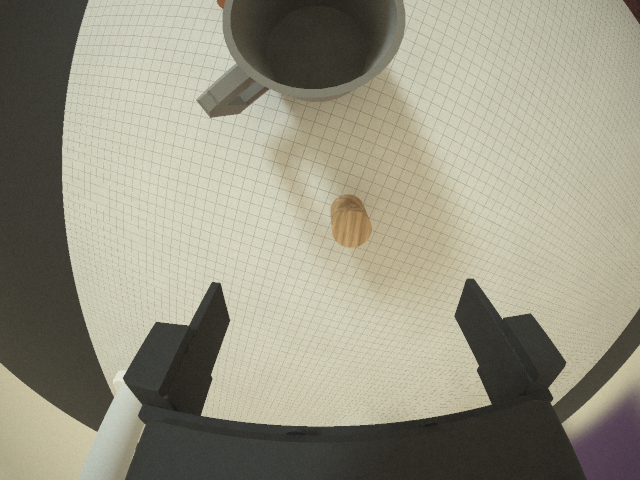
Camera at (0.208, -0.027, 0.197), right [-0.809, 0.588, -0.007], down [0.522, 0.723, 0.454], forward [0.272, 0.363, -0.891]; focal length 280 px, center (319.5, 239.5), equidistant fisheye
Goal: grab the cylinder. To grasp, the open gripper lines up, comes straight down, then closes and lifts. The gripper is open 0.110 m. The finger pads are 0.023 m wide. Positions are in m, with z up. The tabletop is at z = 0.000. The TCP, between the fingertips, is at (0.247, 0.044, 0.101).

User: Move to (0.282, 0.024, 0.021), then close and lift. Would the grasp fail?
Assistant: Yes.
